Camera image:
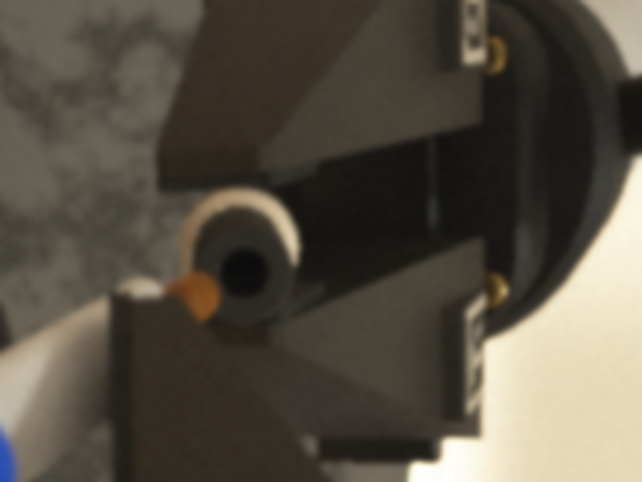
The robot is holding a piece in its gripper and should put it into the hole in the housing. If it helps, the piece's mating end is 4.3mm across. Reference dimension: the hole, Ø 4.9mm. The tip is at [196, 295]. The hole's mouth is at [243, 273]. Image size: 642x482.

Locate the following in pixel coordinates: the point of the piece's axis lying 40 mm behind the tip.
[20, 414]
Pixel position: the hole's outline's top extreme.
[244, 248]
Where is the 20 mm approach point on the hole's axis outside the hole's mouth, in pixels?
[251, 308]
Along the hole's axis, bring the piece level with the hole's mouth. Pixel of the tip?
[196, 279]
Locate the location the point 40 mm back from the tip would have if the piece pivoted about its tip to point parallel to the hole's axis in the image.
[197, 398]
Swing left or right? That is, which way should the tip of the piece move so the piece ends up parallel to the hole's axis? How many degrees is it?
left, 16.3 degrees
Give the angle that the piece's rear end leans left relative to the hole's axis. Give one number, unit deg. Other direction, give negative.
16.3
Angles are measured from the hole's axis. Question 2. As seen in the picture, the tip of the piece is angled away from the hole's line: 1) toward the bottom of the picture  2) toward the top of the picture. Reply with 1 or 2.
2
